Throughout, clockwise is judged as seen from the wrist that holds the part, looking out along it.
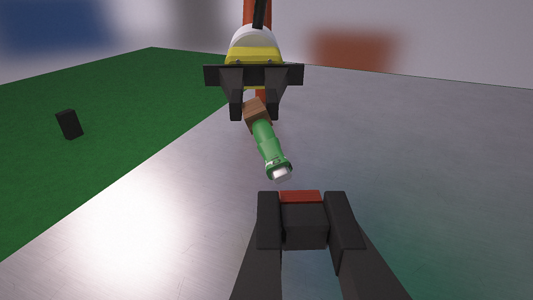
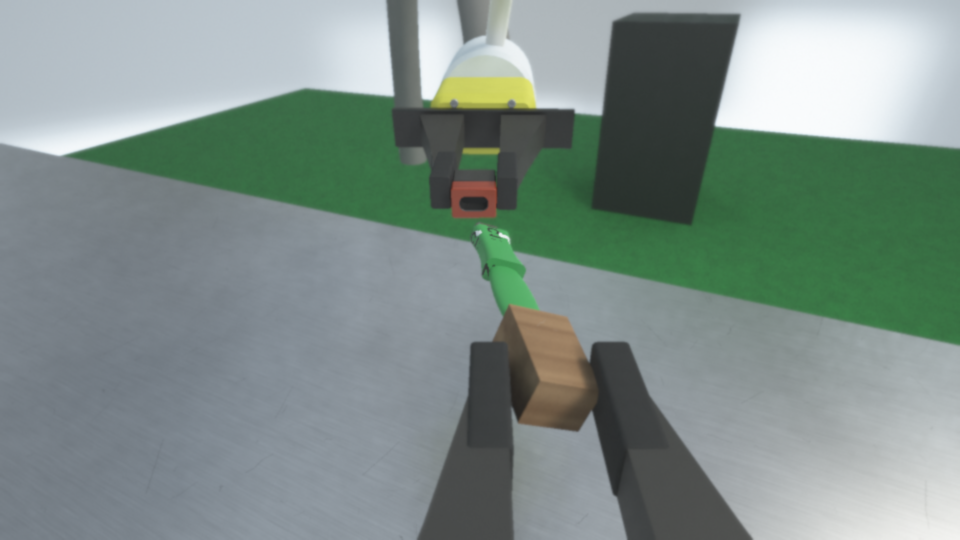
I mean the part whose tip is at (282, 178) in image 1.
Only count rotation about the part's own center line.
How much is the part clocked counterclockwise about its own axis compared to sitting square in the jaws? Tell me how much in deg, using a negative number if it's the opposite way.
-21
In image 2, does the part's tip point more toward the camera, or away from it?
Away
